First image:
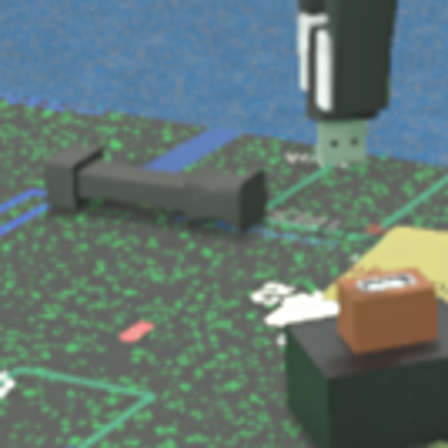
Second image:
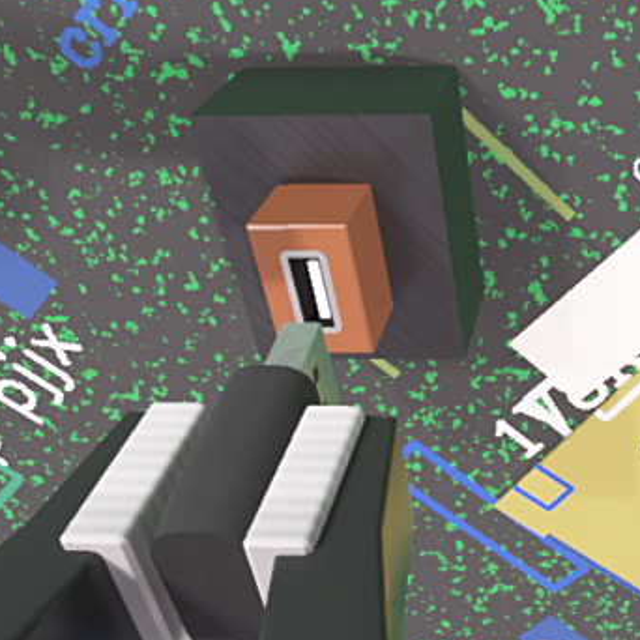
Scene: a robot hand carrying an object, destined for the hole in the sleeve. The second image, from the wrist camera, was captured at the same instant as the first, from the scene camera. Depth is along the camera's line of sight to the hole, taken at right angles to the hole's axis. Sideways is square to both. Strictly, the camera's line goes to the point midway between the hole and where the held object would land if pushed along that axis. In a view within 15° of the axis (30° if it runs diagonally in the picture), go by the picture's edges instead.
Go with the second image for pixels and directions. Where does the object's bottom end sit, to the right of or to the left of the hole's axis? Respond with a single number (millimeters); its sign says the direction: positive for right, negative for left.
4.4
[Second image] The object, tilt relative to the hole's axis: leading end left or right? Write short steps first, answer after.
Leading end at (312, 362)
30 mm back along its center line: (238, 552)
If it were straight, that would be at (221, 538)
The difference has a component of 20.9 px right
At about 10.98 px/mm, that's 20.9 / 10.98 = 1.9 mm
Its tail end leans asin(1.9 / 30) = 4° that way, so its leading end points left
Answer: Left
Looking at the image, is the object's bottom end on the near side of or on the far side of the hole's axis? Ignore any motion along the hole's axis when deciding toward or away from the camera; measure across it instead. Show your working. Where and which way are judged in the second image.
The second image: leading end at (312, 362), hole at (311, 293)
The first image: leading end at (341, 161), hole at (386, 282)
Let g be the gap along the axis, d the offset away from the second image's camera, and s the offset to the right in the second image
s ≈ 4.4 mm
In the second image it looks 7.3 mm out along the axis: 0.58 g + 0.82 d - 0.02 s = 7.3
In the first image it looks 31.5 mm out along the axis: 0.92 g - 0.11 d + 0.39 s = 31.5
Solving: g = 30.8 mm, d = -12.8 mm
Answer: Near side
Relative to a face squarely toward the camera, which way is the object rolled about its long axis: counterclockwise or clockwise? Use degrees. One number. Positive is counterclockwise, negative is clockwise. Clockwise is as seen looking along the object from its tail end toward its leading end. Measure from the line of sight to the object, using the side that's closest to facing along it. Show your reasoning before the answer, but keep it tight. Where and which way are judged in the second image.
Across its leading end, its midline runs from (294, 362) to (331, 362)
Square to the camera, that would run from (294, 355) to (331, 369)
So it's rolled about 27° counterclockwise
Answer: 27
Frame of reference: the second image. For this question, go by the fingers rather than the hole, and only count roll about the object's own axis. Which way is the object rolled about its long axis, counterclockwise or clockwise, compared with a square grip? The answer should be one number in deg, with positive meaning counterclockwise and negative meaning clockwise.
0
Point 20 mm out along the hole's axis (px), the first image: (385, 211)
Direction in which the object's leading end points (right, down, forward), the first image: [-0.08, 0.96, 0.27]
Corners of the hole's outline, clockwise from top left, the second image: (286, 256), (318, 256), (335, 327), (305, 327)
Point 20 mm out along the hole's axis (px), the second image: (269, 366)
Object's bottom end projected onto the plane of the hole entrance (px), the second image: (373, 245)
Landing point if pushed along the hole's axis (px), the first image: (343, 271)
